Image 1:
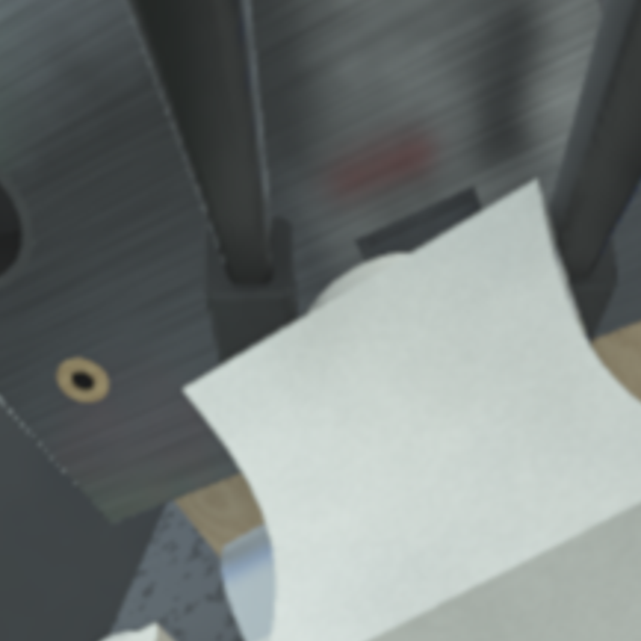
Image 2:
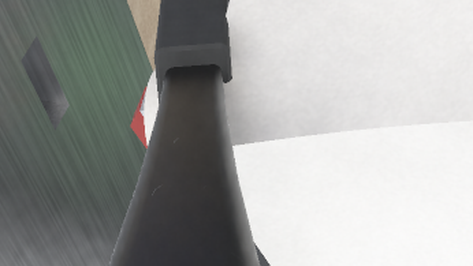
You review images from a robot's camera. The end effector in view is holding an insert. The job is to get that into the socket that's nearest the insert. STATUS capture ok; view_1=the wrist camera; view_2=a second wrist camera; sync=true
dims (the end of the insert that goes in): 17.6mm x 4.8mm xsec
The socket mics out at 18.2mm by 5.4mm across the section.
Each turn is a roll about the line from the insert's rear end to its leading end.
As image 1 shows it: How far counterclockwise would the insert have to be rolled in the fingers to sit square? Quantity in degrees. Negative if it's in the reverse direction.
-25

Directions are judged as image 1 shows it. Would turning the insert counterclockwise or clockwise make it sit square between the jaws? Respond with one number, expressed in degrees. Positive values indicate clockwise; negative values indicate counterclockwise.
25
